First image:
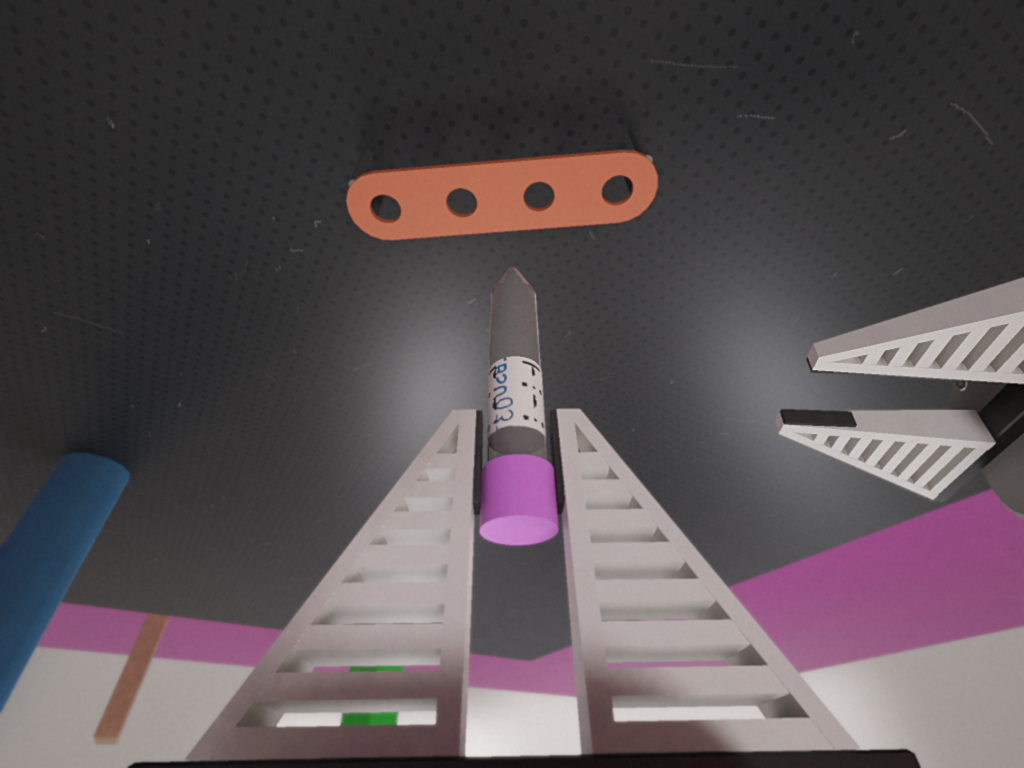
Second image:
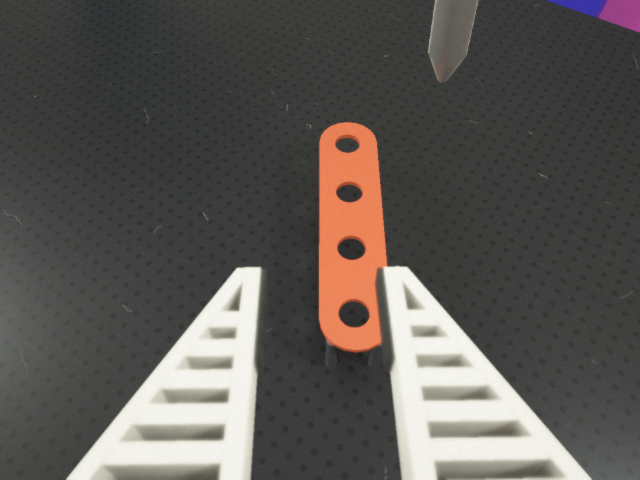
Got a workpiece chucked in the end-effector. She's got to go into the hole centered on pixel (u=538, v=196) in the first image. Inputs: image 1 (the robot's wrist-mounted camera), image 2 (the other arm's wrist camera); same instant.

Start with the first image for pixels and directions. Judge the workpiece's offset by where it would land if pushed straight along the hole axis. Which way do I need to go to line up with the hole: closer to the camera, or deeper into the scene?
Deeper into the scene.

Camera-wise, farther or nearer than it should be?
Nearer

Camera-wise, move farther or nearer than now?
Farther

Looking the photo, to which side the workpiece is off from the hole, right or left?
Left

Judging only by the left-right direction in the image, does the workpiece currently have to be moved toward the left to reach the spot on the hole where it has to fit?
No

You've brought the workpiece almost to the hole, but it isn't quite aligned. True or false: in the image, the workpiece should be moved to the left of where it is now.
False

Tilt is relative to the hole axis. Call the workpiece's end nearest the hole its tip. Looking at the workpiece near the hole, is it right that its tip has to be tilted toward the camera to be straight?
No
